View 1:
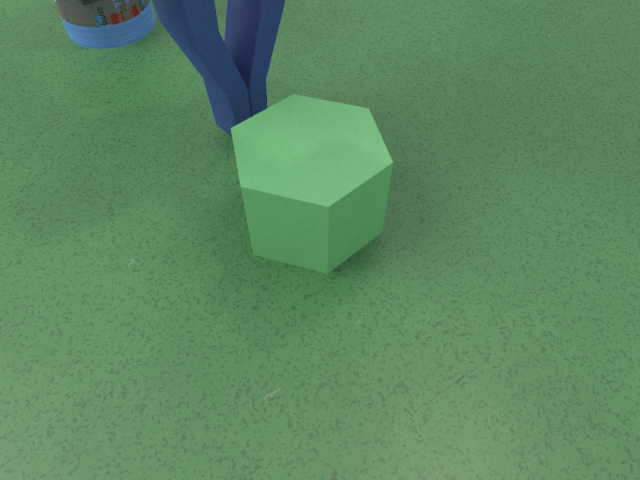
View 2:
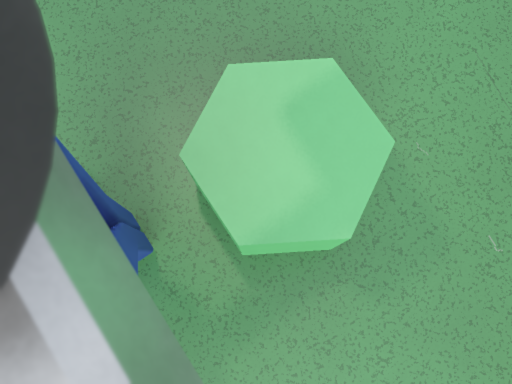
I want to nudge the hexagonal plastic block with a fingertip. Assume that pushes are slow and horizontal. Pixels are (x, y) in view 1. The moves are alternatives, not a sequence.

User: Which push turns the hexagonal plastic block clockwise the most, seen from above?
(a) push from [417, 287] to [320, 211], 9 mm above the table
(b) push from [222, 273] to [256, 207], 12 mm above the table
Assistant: (b)
